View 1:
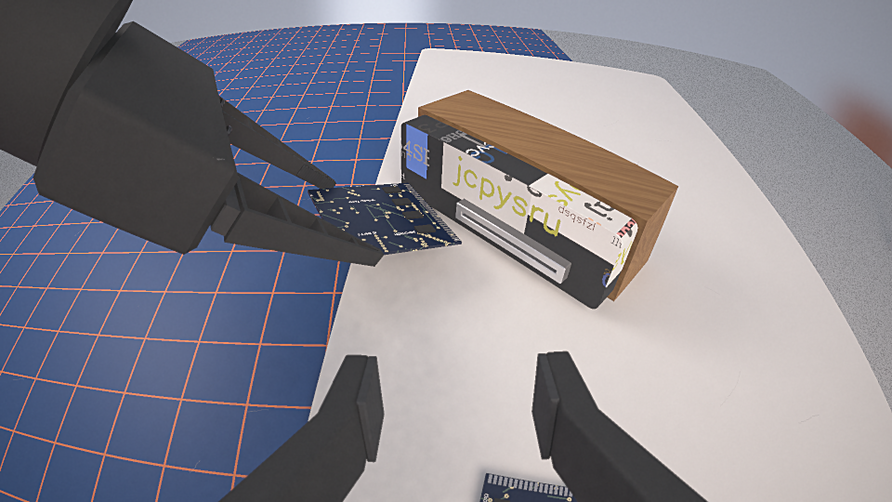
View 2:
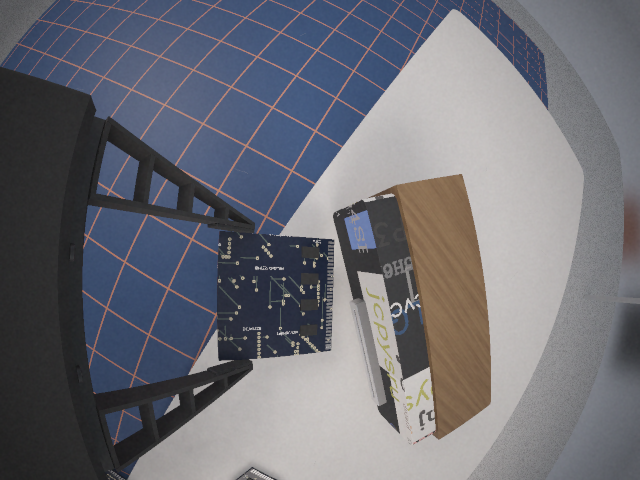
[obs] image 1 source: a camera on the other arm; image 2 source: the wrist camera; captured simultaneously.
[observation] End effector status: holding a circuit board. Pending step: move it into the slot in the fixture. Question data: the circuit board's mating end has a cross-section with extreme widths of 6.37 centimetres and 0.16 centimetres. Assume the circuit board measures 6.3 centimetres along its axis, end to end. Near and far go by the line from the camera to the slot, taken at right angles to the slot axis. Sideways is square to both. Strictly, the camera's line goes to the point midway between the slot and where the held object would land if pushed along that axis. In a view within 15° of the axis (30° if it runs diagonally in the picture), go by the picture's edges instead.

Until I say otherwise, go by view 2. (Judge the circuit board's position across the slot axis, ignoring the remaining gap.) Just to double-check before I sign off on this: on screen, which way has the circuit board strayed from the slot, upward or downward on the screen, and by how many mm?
Upward, 41 mm
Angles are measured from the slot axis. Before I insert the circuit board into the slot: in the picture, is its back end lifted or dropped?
Lifted
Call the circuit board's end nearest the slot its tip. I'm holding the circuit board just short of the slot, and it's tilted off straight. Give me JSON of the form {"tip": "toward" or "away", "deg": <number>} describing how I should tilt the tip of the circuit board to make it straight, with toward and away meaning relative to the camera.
{"tip": "toward", "deg": 18}
